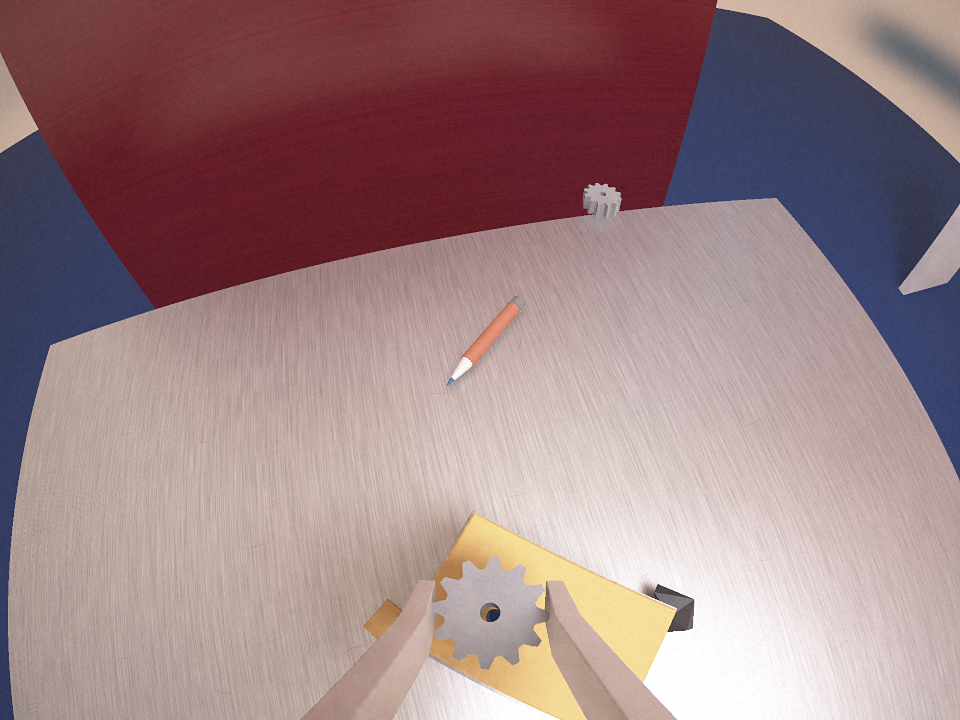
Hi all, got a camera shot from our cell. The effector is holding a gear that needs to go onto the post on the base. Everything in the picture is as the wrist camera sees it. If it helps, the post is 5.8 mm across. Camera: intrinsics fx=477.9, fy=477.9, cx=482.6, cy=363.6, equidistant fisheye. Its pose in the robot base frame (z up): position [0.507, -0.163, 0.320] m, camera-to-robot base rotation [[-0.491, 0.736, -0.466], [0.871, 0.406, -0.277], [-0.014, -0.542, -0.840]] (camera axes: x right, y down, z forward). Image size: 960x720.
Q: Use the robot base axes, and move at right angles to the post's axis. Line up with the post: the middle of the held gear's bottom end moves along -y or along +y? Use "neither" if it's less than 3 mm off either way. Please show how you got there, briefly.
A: Move right ≈ 1.2 mm, along [-0.49, 0.87, 0.00]
Move down in the image ≈ 0.0 mm, along [0.87, 0.49, 0.00]
y: 1.2 × 0.87 + 0.0 × 0.49 = 1.0 mm
Answer: neither
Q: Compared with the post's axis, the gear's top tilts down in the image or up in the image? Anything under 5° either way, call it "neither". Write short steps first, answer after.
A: Leading end at (491, 615)
10 mm back along its center line: (490, 613)
If it were straight, that would be at (491, 614)
The difference has a component of 0.7 px up in the image
At about 3.09 px/mm, that's 0.7 / 3.09 = 0.2 mm
Its top leans asin(0.2 / 10) = 1° that way, so its leading end points down in the image
Answer: neither
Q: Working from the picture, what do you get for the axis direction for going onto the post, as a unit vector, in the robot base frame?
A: [0.00, 0.00, -1.00]
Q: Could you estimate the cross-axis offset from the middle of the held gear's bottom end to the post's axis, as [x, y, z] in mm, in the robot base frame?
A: [-0.6, 1.0, 0.0]
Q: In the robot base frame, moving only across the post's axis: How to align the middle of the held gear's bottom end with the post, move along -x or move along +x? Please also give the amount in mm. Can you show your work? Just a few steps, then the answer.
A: Move right ≈ 1.2 mm, along [-0.49, 0.87, 0.00]
Move down in the image ≈ 0.0 mm, along [0.87, 0.49, 0.00]
x: 1.2 × -0.49 + 0.0 × 0.87 = -0.6 mm
Answer: -x, 0.6 mm
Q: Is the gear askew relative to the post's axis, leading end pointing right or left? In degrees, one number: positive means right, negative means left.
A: +1
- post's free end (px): (494, 616)
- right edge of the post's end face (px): (499, 616)
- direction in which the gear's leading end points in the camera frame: [0.03, 0.56, 0.83]
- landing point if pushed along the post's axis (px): (491, 616)
